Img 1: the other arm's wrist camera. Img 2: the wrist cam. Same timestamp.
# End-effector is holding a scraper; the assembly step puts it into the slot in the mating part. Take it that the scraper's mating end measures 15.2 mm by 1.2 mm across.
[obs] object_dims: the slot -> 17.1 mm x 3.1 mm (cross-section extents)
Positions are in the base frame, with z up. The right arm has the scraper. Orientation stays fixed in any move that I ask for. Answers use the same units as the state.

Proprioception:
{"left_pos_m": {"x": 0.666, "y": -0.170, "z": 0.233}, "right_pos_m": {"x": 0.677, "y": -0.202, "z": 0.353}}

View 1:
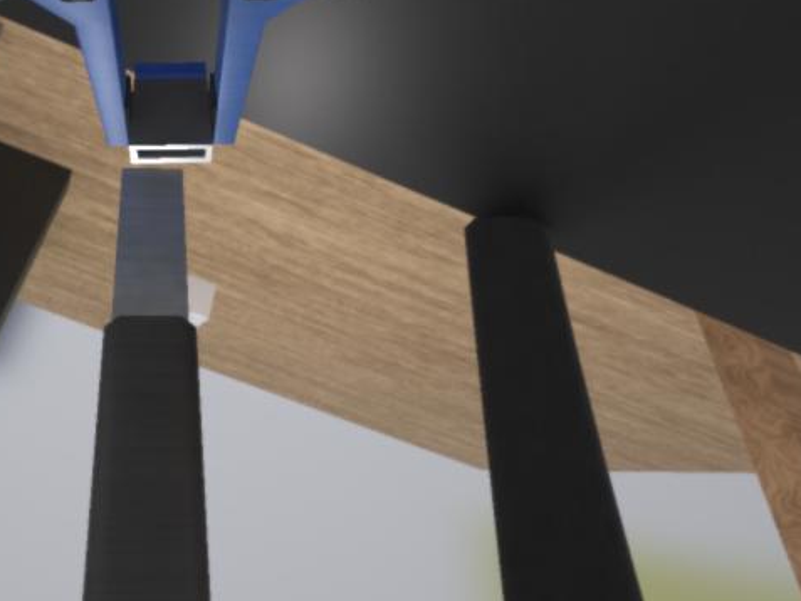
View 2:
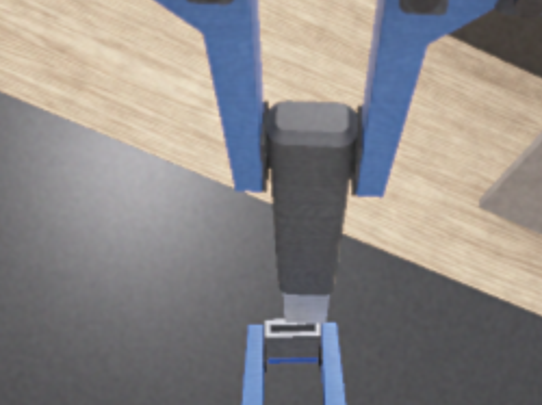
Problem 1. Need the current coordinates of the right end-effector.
{"x": 0.677, "y": -0.202, "z": 0.353}
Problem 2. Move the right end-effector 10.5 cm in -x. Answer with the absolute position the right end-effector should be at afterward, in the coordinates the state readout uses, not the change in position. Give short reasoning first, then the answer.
Now at {"x": 0.677, "y": -0.202, "z": 0.353}
Move by {"x": -0.105, "y": 0.000, "z": 0.000}
x: 0.677 - 0.105 = 0.572
y: -0.202 + 0.000 = -0.202
z: 0.353 + 0.000 = 0.353
=> {"x": 0.572, "y": -0.202, "z": 0.353}
